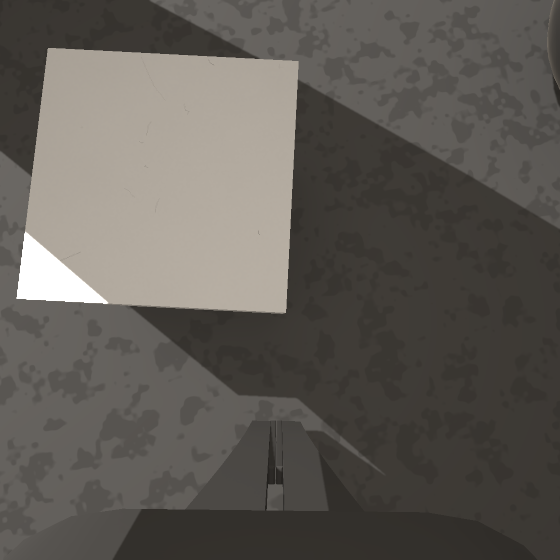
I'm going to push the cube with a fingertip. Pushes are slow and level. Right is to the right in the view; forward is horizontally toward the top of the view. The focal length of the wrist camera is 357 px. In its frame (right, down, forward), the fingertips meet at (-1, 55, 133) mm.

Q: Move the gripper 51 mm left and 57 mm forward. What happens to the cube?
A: It slides, and turns clockwise by about 20° (seen from above).

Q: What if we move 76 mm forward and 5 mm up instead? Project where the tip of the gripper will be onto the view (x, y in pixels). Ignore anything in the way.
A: (276, 222)

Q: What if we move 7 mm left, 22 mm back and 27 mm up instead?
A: (253, 534)
